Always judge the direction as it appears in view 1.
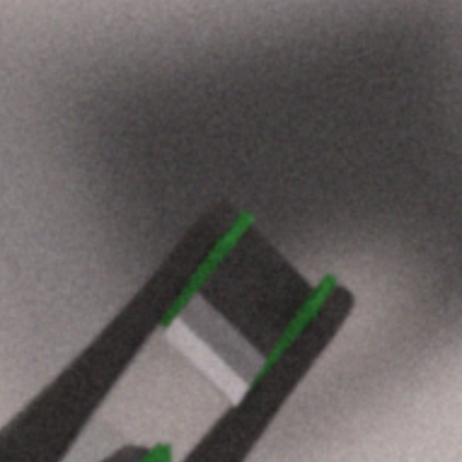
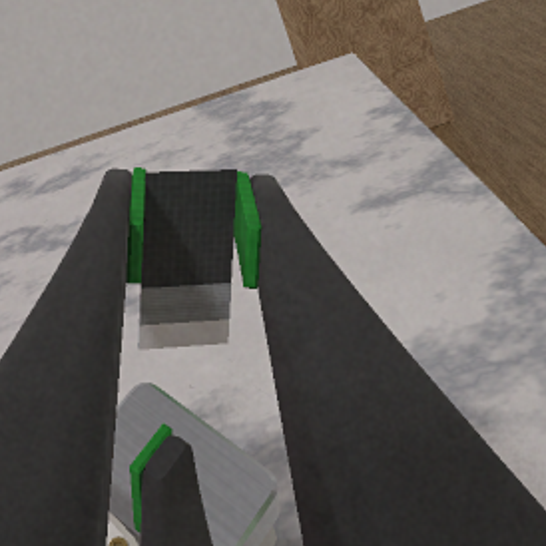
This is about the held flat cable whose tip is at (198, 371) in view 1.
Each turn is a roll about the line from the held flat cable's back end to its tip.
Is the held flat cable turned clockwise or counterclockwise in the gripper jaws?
clockwise
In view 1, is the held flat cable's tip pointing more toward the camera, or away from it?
toward
